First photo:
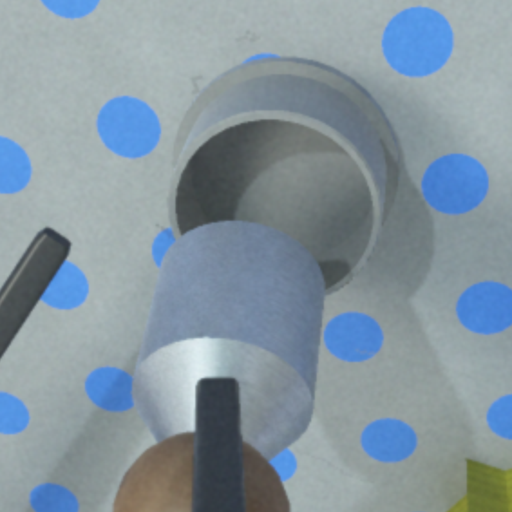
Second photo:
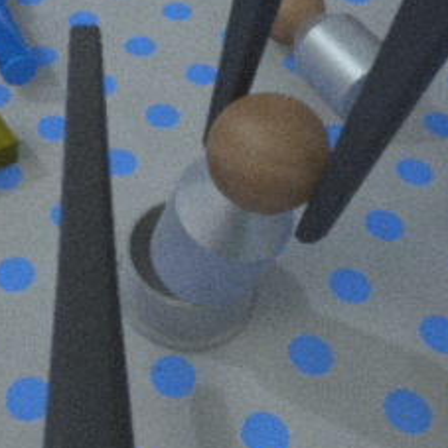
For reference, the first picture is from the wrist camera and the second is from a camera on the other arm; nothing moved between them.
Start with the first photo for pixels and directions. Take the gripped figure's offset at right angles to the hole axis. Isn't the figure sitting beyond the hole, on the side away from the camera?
Yes

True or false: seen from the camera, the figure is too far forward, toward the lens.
False

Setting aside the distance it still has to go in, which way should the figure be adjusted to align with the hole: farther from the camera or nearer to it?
Nearer

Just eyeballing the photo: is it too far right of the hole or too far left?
It's too far left.

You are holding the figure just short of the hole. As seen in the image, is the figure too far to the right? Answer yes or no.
No

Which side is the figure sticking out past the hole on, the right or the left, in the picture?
left

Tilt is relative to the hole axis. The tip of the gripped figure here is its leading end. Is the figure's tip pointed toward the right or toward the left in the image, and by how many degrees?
Toward the left, 4°

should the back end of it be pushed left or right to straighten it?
left

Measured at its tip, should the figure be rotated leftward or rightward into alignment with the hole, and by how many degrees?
Rightward, 4°

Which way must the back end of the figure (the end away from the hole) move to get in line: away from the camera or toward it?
Toward it

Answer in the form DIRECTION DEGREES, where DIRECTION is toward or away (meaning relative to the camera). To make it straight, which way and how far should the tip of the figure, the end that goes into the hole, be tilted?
away 12

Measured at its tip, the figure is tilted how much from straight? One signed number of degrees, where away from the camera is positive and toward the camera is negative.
-12°
